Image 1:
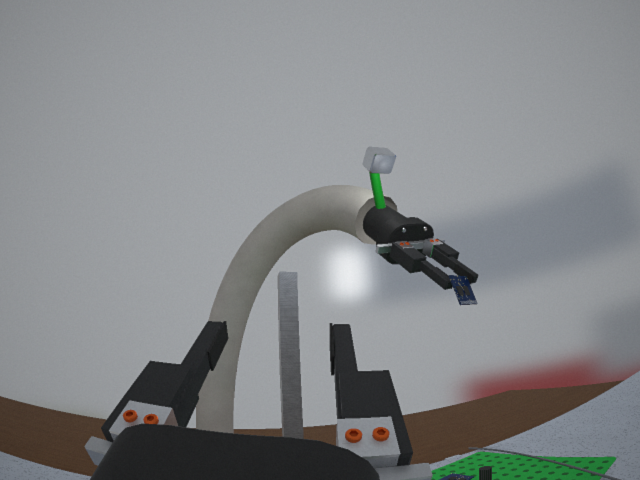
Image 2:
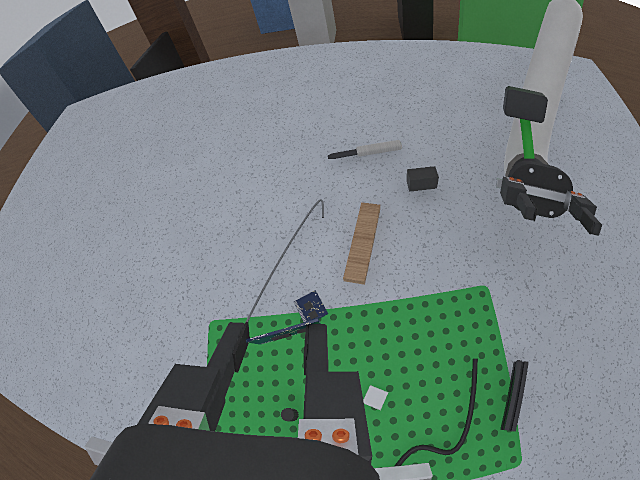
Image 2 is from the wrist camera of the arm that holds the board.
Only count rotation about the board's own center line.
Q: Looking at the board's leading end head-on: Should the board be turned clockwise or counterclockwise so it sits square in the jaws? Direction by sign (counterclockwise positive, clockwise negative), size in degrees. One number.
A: +17
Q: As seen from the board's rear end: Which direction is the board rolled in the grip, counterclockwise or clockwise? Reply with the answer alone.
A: Counterclockwise
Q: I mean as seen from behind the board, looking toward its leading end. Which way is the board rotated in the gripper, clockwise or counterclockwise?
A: Counterclockwise
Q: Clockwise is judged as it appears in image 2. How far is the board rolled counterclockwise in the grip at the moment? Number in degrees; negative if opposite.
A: +17
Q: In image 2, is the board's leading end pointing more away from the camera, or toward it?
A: Away
